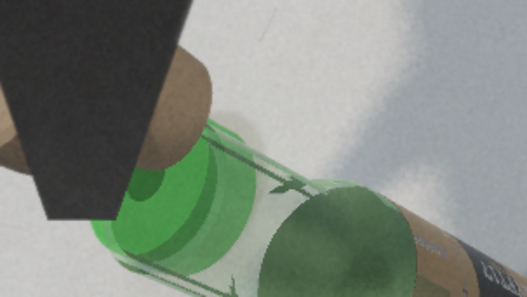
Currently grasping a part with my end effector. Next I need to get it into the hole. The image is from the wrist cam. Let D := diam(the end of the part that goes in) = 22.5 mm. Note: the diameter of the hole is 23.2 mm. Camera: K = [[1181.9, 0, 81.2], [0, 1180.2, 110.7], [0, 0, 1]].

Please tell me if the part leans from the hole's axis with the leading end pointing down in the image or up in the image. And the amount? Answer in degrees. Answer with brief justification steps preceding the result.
Leading end at (169,112)
10 mm back along its center line: (117,89)
If it were straight, that would be at (121,86)
The difference has a component of 4.4 px down in the image
At about 7.13 px/mm, that's 4.4 / 7.13 = 0.6 mm
Its tail end leans asin(0.6 / 10) = 3° that way, so its leading end points up in the image
=> up, 3°
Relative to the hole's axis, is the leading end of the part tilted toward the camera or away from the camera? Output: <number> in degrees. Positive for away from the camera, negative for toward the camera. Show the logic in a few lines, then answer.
If it were straight, the part would be seen about 49° from end-on
It's seen about 53° from end-on
Its tail end leans 53 - 49 = 4° away from the camera, so its leading end points toward the camera
=> -4
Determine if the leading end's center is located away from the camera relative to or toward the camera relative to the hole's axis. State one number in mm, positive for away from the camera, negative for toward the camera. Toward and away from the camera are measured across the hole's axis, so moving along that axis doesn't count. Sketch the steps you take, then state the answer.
Leading end at (169,112), hole at (162,193)
Gap along the axis ≈ 17.5 mm
Pushed straight in, it lands at (244,154)
Its miss has a component of 55.6 px toward the camera
Scale that way ≈ 4.39 px/mm
Offset = 55.6 / 4.39 = 12.7 mm
=> -12.7
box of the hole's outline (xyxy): [110, 127, 217, 262]
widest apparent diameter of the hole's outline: 142 px
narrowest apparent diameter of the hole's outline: 96 px
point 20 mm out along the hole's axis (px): (74,151)
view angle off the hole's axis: 48°
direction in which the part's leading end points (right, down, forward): [0.77, 0.33, 0.55]
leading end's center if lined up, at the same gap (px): (85,156)
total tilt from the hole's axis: 5°
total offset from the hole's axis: 17.1 mm
